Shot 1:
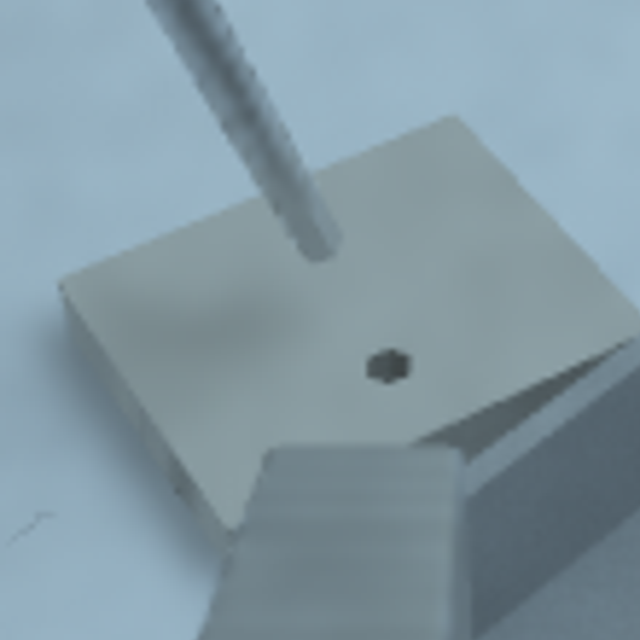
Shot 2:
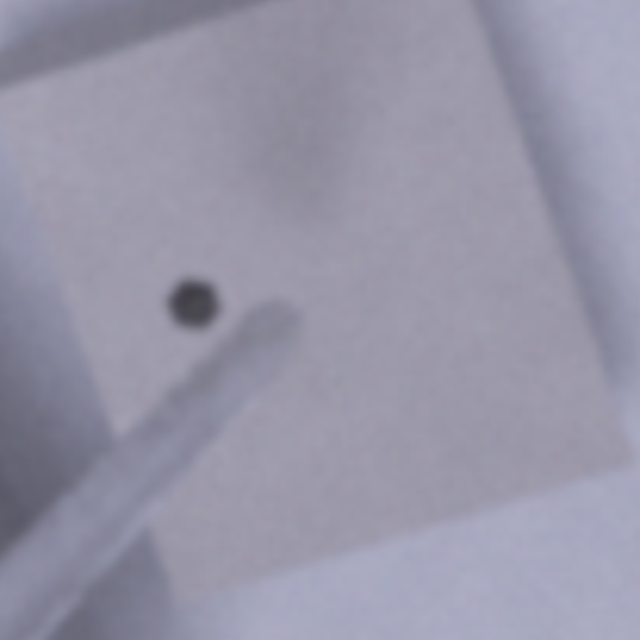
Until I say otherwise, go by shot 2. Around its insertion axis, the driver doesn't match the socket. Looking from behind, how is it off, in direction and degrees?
Clockwise by 21°
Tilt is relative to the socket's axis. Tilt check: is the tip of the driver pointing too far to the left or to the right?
right
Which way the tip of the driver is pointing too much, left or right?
It points too much to the right.
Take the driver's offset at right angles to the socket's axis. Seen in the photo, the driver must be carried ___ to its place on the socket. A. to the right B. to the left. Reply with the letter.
B
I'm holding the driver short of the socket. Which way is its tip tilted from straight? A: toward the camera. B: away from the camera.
B
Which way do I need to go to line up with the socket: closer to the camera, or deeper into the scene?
Deeper into the scene.
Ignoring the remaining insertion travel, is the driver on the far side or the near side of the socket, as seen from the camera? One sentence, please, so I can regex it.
It is on the near side.
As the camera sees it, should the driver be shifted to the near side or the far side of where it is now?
the far side
